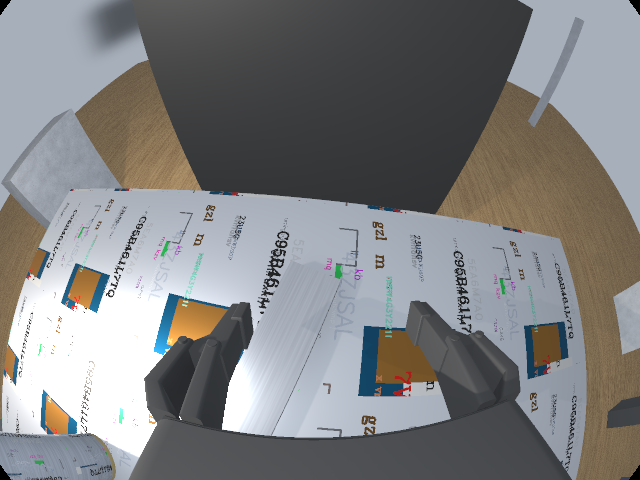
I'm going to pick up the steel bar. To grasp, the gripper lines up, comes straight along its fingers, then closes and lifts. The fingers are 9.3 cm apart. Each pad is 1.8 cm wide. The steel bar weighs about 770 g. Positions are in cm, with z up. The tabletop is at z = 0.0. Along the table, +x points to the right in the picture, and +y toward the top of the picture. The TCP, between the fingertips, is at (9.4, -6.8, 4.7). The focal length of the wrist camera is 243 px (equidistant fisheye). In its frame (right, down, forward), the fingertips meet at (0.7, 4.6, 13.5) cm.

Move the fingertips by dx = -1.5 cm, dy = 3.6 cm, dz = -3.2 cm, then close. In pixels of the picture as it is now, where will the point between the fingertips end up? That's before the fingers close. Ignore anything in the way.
(308, 281)

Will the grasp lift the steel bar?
No
